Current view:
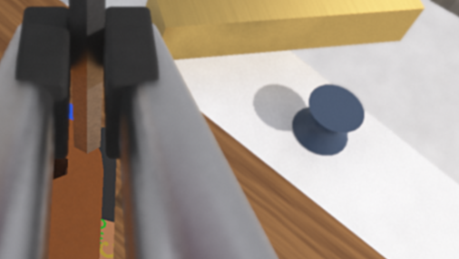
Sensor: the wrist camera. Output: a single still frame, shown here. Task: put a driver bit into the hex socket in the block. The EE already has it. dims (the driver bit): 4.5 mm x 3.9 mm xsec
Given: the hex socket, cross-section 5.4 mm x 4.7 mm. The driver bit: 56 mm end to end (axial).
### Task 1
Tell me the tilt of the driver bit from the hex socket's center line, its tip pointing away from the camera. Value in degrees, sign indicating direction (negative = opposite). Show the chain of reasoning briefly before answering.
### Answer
If it were straight, the driver bit would be seen about 32° from end-on
It's seen about 23° from end-on
Its back end leans 32 - 23 = 9° closer to the camera, so its tip points farther from the camera
Answer: +9
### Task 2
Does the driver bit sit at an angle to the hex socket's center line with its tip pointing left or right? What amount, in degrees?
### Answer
Right, 6°
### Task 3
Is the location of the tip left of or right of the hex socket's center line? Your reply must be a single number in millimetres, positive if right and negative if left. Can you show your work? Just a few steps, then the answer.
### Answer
Tip at [87, 140], hex socket at [53, 165]
Gap along the axis ≈ 9.0 mm
Pushed straight in, it lands at [79, 169]
Its miss has a component of 26.7 px right
Scale that way ≈ 6.33 px/mm
Offset = 26.7 / 6.33 = 4.2 mm
Answer: +4.2
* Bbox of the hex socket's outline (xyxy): [37, 151, 68, 179]
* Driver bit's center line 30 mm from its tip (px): [87, 35]
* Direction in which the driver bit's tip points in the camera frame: [0.00, 0.46, 0.89]
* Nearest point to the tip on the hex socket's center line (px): [58, 136]
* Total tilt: 11°
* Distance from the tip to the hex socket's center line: 4.2 mm
